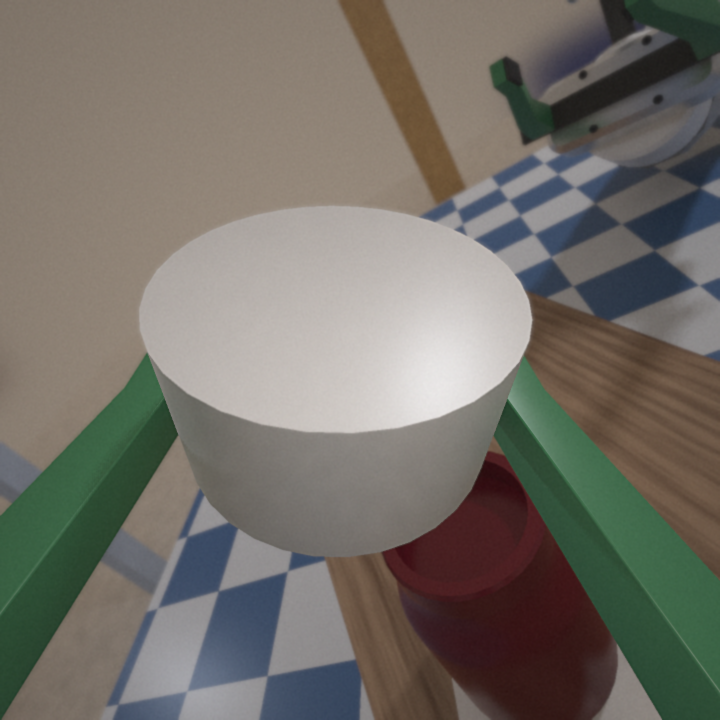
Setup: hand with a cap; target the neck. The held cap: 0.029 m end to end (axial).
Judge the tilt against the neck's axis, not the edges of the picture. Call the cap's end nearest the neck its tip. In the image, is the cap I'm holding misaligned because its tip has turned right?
No
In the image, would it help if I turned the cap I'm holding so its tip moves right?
Yes
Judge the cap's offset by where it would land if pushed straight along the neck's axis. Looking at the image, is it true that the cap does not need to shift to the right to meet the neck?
No
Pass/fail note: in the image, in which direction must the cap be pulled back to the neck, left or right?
Right
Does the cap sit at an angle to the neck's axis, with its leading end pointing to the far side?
yes
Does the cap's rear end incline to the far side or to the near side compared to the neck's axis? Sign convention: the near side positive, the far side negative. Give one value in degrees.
19.2
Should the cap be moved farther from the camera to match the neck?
Yes
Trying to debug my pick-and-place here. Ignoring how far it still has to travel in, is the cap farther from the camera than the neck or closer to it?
Closer
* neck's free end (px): x=455, y=513
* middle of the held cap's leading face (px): x=338, y=414
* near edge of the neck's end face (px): x=500, y=580
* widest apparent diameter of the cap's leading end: 296 px
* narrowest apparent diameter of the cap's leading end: 231 px
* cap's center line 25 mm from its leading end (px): x=338, y=308
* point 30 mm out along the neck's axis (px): x=416, y=445
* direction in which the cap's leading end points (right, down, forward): [-0.03, 0.73, 0.68]
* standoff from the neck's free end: 62 mm
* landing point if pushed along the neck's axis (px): x=449, y=581
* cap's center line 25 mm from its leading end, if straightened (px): x=267, y=309
